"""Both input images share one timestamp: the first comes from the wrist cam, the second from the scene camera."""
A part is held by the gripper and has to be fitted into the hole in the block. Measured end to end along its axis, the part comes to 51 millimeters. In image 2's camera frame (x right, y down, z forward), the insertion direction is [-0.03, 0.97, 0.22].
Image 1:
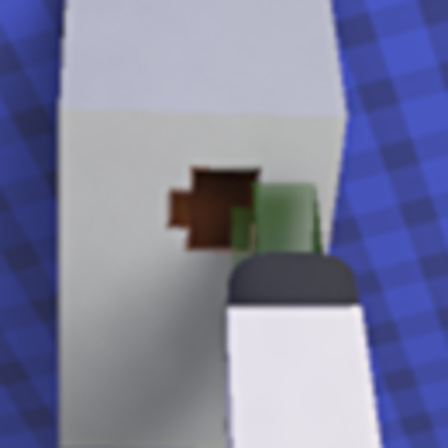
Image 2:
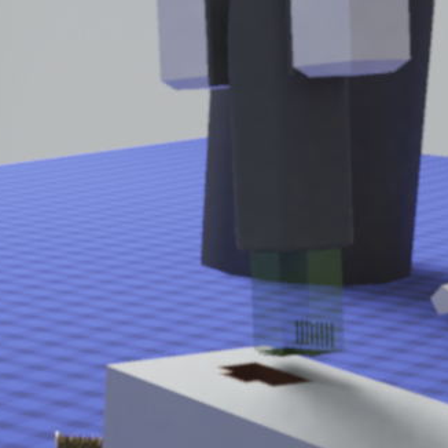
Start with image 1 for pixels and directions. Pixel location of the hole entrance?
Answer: x=222, y=210
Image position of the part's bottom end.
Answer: x=282, y=225
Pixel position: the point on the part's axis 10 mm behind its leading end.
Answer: x=287, y=280
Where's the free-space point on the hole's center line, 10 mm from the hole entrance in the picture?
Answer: x=225, y=274
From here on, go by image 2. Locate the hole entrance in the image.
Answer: x=264, y=374
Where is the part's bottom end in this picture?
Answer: x=298, y=351
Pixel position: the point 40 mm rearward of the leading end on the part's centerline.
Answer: x=287, y=70
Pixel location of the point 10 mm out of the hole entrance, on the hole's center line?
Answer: x=269, y=305
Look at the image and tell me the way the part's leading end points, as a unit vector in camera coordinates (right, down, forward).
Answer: [0.06, 0.99, 0.11]
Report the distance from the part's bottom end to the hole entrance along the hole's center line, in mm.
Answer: 2.6 mm
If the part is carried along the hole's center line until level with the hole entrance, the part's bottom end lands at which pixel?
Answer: x=297, y=369
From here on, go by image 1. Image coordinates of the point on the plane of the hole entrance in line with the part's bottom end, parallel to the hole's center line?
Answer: x=281, y=209
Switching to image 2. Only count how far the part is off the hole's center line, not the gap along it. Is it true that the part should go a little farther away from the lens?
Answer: No
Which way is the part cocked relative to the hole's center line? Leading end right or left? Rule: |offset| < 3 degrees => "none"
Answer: right
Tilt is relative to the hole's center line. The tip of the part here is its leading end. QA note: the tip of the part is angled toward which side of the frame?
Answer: Right
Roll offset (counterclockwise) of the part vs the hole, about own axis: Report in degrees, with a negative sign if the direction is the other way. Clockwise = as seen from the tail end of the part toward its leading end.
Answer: 3
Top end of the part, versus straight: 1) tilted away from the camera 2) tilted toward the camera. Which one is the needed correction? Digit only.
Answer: 2
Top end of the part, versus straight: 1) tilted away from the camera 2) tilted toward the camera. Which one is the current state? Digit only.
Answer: 1
